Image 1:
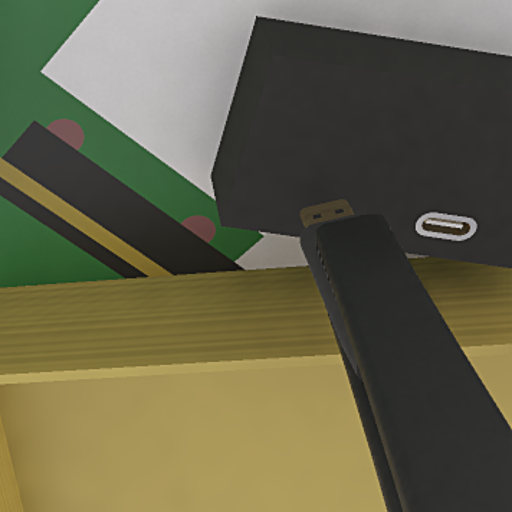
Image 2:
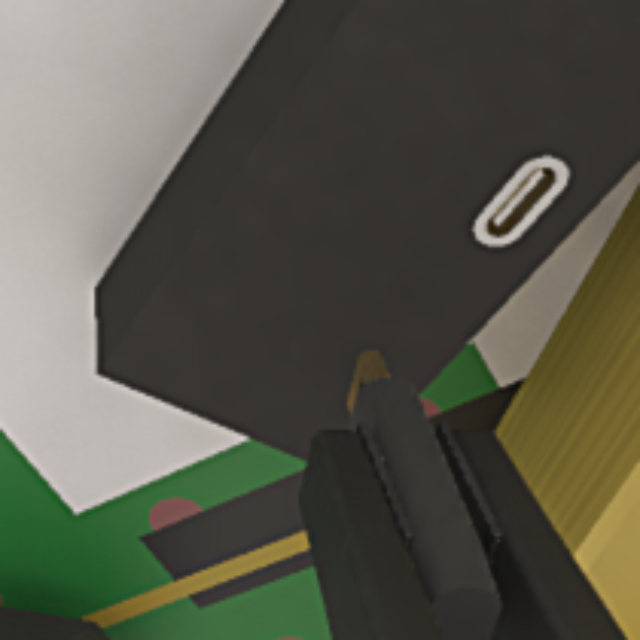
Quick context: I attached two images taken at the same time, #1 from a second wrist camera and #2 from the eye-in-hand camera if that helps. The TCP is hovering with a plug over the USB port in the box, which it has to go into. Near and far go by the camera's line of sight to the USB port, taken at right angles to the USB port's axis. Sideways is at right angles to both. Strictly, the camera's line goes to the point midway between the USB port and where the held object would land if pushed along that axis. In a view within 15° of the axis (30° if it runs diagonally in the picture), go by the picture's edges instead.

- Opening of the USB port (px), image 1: [445, 226]
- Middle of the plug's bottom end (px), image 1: [323, 208]
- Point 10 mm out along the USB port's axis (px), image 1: [467, 260]
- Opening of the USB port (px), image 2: [520, 202]
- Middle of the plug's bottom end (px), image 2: [363, 379]
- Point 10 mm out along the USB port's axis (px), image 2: [549, 258]
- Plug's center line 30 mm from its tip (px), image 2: [436, 579]
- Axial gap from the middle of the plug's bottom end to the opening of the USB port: 3.3 mm
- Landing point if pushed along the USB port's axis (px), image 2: [358, 360]
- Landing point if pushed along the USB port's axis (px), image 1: [319, 197]
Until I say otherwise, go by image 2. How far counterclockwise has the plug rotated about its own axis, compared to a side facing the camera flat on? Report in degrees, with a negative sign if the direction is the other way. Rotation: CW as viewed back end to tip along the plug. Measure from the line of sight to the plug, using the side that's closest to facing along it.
-26
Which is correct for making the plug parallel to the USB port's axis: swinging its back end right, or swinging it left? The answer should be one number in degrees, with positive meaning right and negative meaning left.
-3
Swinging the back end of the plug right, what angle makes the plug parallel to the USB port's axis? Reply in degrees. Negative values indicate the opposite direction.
-3
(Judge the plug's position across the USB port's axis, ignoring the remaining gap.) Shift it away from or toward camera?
Toward
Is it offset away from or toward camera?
Away
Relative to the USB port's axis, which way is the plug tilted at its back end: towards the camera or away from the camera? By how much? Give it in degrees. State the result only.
Towards, 1°
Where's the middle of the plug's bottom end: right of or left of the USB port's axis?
Left
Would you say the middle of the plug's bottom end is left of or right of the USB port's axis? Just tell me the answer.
Left
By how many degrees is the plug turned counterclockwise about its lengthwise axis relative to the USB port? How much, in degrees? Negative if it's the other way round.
24
